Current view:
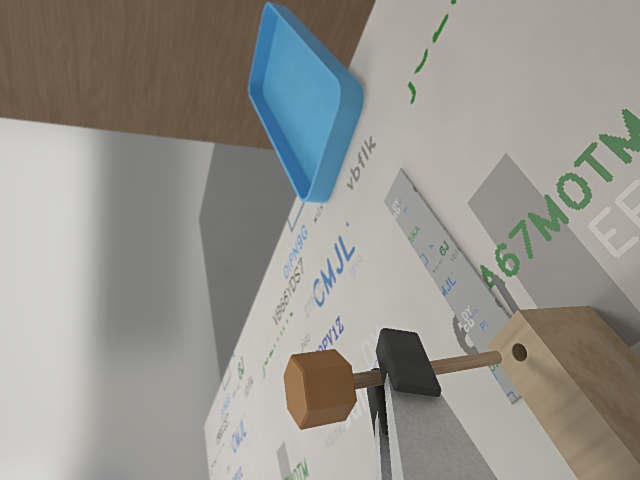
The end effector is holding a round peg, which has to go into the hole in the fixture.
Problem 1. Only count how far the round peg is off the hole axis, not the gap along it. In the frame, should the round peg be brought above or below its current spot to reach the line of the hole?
Above
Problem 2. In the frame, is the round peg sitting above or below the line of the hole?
Below
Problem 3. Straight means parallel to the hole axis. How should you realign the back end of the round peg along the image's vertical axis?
Tilt it up
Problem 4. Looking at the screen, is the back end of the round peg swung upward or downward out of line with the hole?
downward
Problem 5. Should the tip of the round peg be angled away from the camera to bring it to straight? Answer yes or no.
yes
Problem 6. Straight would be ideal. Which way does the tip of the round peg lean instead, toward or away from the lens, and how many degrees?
Toward the lens, 2°
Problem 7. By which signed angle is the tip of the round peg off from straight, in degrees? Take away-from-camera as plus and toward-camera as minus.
-2°
